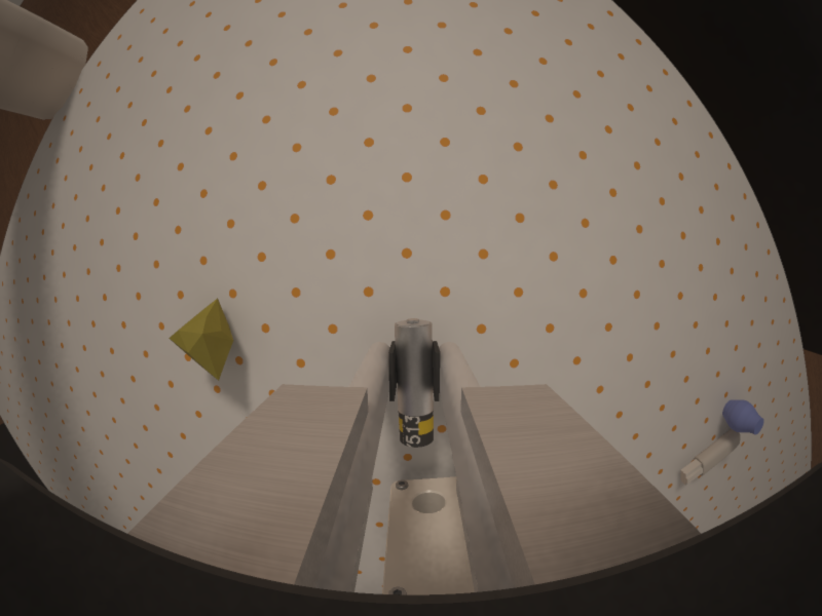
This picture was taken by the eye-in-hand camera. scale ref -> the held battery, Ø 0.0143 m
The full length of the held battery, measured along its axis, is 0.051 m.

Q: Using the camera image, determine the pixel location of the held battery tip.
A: (416, 439)
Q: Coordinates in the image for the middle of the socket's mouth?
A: (428, 501)
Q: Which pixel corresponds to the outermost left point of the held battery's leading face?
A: (399, 440)
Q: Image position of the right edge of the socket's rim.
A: (445, 500)
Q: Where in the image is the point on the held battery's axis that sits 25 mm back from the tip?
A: (415, 384)
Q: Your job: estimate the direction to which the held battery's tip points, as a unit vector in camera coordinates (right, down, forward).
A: [0.03, 0.99, 0.14]
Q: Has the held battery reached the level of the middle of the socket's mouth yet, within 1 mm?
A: No
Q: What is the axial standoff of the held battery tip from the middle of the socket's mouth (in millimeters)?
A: 33.2
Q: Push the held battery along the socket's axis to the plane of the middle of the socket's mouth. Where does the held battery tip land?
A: (421, 498)
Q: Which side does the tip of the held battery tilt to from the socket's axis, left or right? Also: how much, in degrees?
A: 2° left
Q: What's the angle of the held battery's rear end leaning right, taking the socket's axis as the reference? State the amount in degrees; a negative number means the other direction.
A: 2
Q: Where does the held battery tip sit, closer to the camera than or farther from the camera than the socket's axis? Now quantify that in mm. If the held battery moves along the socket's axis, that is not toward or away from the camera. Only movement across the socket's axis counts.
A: 2.8 mm farther
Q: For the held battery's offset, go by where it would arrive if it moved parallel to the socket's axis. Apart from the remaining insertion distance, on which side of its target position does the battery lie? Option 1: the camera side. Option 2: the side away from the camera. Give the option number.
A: 2
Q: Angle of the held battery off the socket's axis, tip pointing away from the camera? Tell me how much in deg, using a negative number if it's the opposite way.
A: -1
